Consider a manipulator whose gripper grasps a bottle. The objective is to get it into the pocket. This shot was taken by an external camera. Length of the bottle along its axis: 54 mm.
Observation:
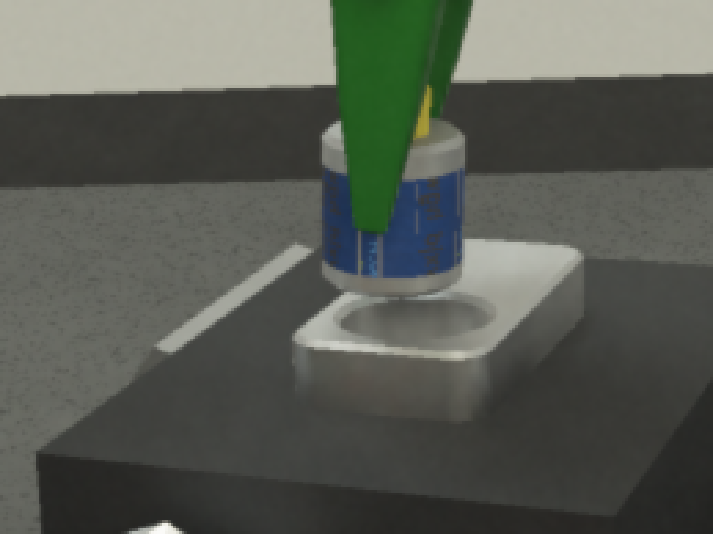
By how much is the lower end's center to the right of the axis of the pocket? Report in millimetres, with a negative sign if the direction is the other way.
-5.9

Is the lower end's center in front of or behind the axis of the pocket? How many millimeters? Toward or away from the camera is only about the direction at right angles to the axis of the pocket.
Unclear from this view: somewhere between 6.0 mm in front and 4.0 mm behind. A closer look or another angle would help.

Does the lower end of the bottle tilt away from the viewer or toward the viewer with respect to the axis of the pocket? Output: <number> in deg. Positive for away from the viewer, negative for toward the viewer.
1

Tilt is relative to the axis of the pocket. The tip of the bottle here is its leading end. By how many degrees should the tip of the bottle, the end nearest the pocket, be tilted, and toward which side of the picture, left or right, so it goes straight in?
3° to the right

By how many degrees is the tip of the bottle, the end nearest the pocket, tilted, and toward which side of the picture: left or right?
3° to the left

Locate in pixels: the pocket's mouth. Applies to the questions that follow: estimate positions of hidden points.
(415, 314)

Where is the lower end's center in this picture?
(392, 277)

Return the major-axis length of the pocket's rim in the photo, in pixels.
149 px

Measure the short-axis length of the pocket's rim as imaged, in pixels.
46 px

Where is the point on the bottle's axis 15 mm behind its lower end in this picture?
(392, 225)

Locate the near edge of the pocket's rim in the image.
(416, 337)

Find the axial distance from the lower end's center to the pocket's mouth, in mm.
10.6 mm

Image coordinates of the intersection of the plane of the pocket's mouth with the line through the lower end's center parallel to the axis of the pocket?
(393, 313)

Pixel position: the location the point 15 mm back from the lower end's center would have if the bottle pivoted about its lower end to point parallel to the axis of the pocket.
(390, 225)
